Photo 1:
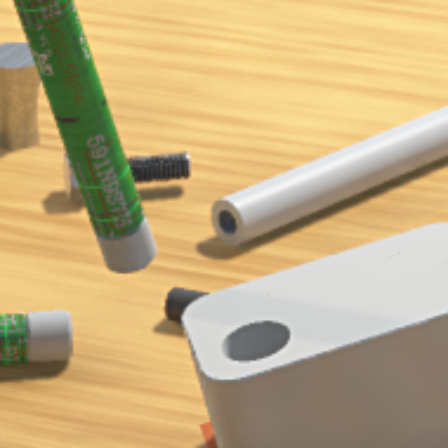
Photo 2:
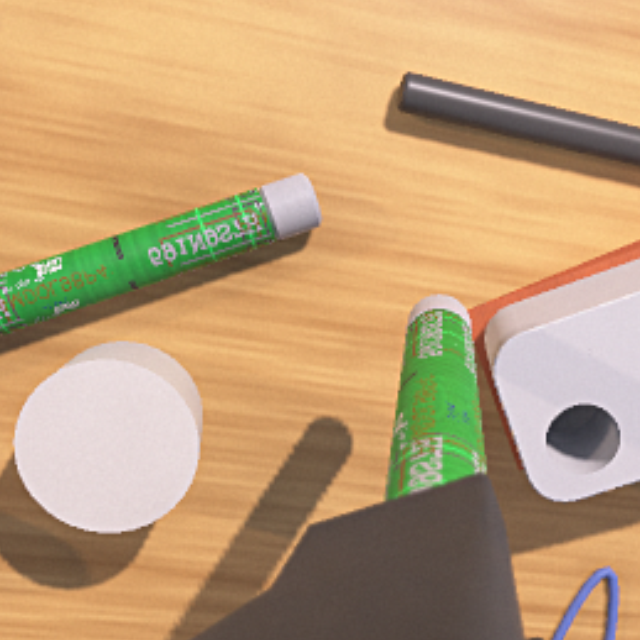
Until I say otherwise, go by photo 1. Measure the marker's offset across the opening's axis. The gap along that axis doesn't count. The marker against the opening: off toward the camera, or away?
away
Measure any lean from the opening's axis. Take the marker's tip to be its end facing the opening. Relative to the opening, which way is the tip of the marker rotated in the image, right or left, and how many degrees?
Right, 2 degrees
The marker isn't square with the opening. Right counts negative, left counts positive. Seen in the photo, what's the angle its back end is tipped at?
2°
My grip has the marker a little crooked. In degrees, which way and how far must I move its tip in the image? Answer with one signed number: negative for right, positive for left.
2°
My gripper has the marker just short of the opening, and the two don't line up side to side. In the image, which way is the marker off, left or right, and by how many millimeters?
Left, 20.8 mm
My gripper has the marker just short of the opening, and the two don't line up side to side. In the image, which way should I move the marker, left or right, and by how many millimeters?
Right, 20.8 mm
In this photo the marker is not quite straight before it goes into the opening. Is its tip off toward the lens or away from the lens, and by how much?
Away from the lens, 5°
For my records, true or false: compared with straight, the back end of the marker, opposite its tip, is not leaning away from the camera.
True
